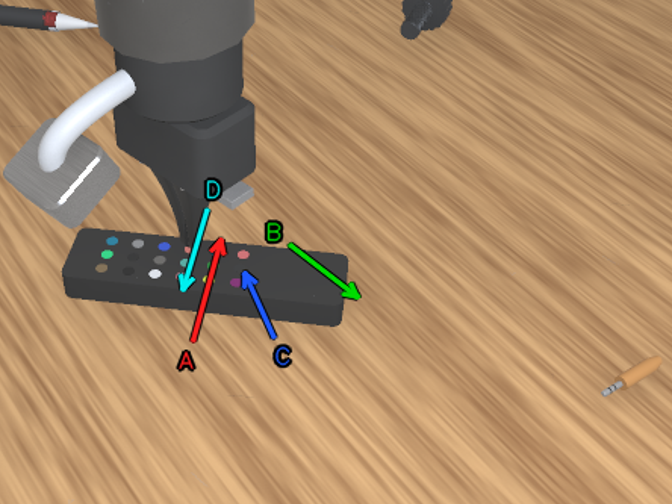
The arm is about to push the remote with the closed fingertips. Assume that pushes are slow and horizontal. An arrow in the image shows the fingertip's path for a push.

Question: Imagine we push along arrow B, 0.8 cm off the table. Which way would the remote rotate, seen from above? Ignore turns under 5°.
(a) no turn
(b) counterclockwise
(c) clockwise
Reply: c

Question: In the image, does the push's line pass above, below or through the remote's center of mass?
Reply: Above it

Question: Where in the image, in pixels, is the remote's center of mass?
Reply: [206, 275]
